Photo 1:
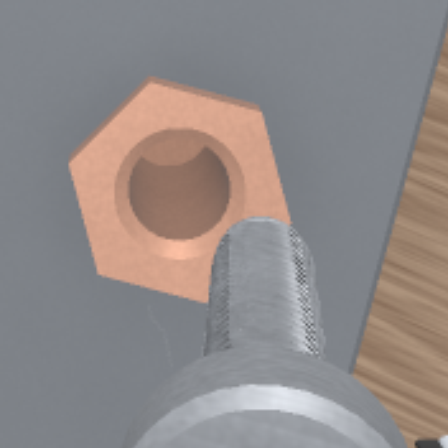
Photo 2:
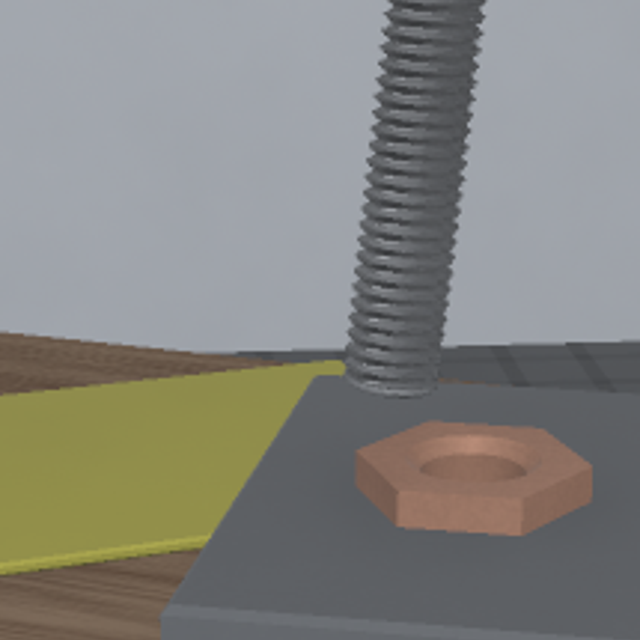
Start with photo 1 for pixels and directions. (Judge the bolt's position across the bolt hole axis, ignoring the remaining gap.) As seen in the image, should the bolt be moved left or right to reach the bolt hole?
Left

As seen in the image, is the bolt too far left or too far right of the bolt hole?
Too far right

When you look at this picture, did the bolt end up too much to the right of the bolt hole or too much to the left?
right

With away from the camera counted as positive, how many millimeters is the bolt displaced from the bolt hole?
8.6 mm

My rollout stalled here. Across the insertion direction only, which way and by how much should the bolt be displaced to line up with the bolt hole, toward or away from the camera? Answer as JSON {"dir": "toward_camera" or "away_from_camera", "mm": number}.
{"dir": "toward_camera", "mm": 8.6}

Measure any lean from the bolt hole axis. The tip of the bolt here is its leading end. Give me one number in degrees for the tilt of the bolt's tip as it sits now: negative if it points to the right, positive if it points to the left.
-5.6°

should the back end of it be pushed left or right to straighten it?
right

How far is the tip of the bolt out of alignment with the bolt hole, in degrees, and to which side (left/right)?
5.6 degrees, right

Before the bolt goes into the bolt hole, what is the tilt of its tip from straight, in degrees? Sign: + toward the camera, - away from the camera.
-2.1°
